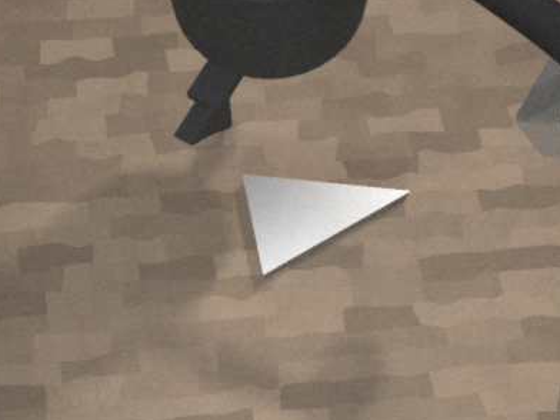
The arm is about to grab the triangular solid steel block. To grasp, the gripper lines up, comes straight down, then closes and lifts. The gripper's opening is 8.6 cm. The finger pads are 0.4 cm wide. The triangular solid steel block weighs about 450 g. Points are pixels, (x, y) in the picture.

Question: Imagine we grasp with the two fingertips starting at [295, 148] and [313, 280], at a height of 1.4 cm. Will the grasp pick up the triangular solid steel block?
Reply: Yes
